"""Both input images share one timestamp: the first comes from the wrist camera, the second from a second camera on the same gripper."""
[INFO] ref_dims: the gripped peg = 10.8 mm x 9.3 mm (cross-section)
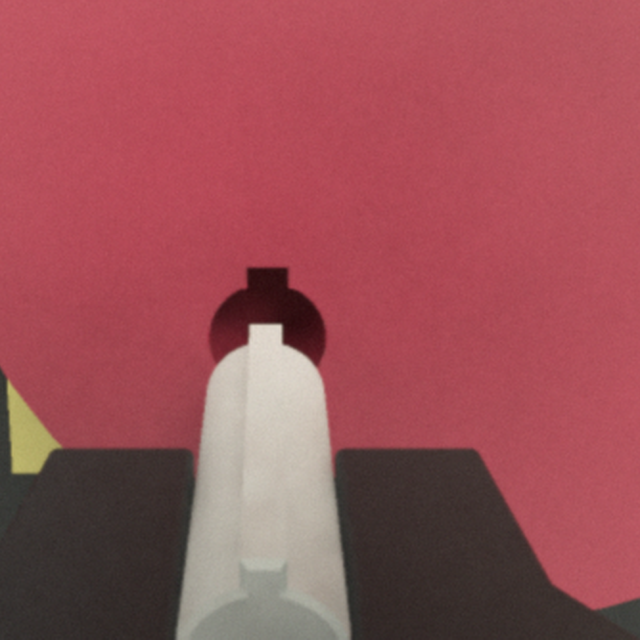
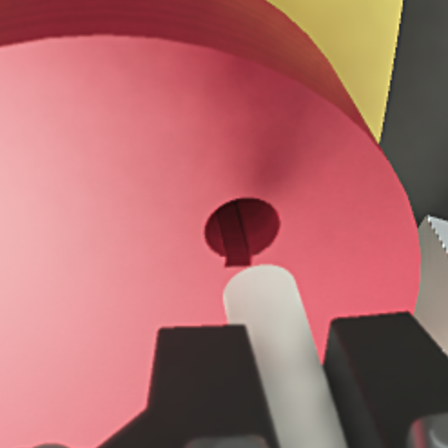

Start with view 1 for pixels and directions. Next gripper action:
It's lined up and straight, so push it straight in.
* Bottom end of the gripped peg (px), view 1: (265, 395)
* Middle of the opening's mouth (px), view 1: (267, 339)
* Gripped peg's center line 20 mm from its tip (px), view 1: (264, 532)
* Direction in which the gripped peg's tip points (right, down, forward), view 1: [0.00, -0.25, 0.97]
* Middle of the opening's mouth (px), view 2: (242, 229)
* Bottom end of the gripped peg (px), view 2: (259, 290)
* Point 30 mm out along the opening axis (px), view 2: (285, 391)
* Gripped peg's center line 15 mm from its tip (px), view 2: (281, 377)
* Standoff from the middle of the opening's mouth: 13 mm
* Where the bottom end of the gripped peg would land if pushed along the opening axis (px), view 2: (243, 231)
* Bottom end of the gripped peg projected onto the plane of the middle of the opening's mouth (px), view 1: (266, 335)

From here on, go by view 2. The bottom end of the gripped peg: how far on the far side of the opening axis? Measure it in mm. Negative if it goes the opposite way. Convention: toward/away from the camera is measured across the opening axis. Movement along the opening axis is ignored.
0

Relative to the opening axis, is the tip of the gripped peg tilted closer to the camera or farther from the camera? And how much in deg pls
0 degrees
